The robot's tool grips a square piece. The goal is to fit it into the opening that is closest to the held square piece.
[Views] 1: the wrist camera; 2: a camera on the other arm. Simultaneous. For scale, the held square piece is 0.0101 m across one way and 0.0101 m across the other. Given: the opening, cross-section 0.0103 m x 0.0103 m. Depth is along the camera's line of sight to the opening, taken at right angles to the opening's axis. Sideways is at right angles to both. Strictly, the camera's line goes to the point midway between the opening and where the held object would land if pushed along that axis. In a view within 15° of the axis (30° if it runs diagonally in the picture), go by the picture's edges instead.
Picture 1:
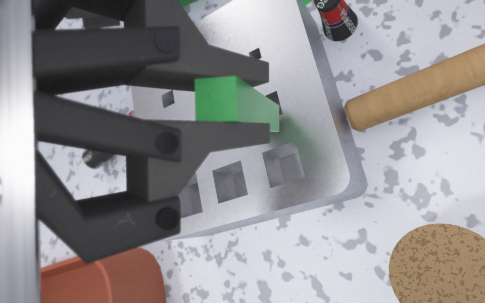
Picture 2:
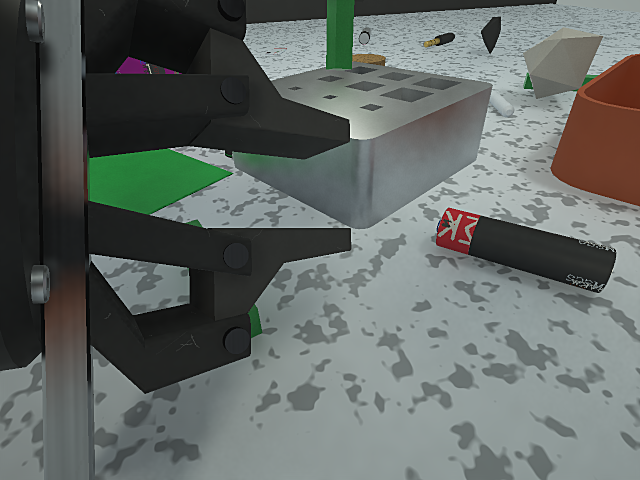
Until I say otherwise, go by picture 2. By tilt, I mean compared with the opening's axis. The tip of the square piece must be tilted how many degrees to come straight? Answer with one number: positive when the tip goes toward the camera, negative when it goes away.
-16°

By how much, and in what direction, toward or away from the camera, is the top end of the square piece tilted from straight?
16° away from the camera

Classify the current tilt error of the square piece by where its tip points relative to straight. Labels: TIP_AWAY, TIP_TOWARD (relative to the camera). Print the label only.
TIP_TOWARD

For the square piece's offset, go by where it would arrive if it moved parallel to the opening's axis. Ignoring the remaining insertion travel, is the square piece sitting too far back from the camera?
Yes.

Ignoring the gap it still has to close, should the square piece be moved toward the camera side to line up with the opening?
Yes

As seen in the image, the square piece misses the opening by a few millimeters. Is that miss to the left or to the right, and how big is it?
To the right, 5 mm

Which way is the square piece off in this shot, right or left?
It's off to the right.

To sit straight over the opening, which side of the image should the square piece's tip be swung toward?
Right

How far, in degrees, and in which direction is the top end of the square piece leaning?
2° to the right

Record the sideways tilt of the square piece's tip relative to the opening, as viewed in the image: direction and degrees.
Left, 2°
